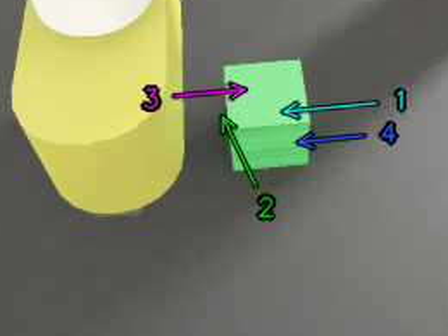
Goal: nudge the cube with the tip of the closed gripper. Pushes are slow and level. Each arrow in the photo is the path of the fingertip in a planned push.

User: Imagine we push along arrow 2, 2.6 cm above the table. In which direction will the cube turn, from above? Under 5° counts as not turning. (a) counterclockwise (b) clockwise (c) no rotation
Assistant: b

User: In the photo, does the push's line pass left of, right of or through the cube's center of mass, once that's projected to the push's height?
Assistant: Left of it

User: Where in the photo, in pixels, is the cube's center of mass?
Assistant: (266, 115)
